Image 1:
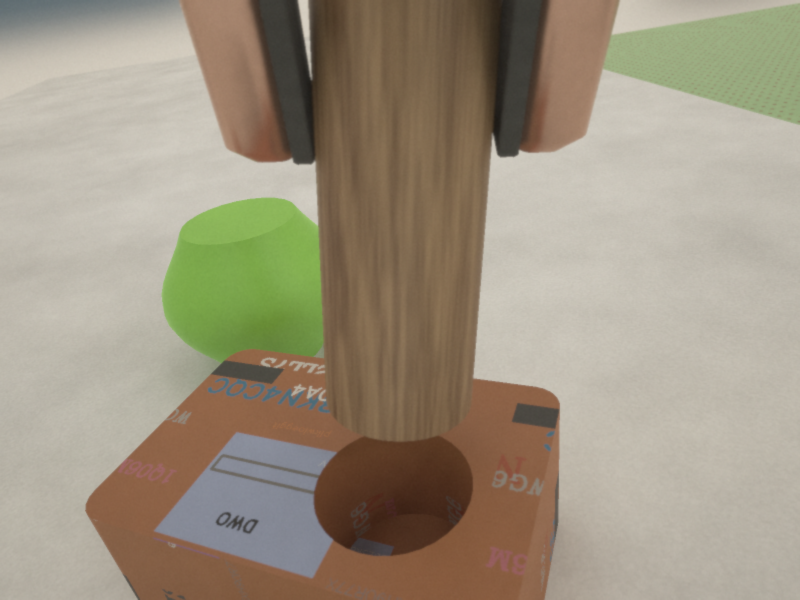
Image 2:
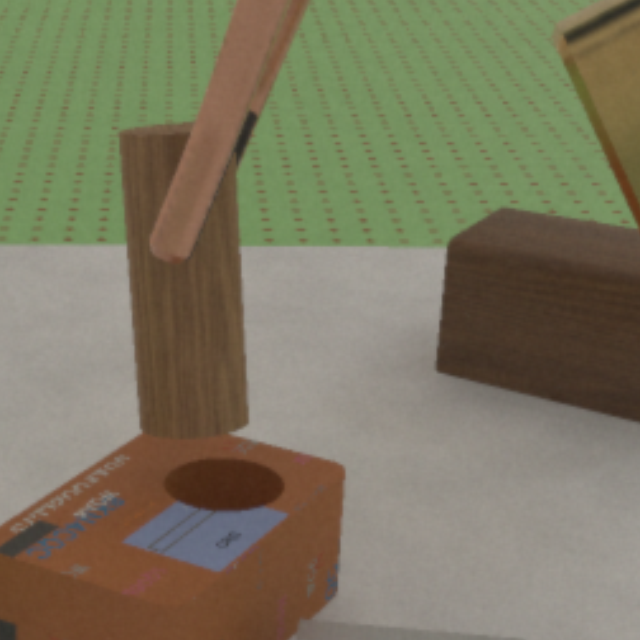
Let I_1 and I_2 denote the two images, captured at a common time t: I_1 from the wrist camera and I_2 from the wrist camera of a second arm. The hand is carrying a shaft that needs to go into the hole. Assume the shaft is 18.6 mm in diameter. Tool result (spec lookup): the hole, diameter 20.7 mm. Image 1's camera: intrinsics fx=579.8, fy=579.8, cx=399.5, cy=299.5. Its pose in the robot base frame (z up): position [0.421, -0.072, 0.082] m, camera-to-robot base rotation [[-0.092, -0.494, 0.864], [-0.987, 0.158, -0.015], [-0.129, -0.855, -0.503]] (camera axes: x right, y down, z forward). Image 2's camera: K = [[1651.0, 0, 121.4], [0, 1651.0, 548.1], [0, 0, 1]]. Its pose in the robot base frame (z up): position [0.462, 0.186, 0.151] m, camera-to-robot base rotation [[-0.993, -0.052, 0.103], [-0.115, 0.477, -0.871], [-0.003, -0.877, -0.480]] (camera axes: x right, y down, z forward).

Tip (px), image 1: (398, 395)
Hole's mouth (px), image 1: (392, 484)
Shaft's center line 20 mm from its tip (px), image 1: (401, 248)
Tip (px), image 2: (194, 423)
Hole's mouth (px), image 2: (224, 484)
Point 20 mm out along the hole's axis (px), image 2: (227, 375)
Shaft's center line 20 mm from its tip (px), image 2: (187, 307)
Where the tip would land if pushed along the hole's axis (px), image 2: (193, 475)
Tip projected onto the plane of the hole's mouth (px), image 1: (408, 450)
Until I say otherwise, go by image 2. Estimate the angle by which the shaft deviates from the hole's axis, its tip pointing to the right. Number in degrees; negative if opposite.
5
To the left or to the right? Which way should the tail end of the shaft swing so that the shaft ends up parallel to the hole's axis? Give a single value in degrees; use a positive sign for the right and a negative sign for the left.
5
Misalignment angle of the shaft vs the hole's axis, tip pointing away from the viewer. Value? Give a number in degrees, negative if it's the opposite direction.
-9
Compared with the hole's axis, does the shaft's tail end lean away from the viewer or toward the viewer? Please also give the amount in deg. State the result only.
9 deg away
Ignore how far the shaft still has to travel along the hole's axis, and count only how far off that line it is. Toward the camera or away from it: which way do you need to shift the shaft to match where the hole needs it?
Toward
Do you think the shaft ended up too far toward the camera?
No
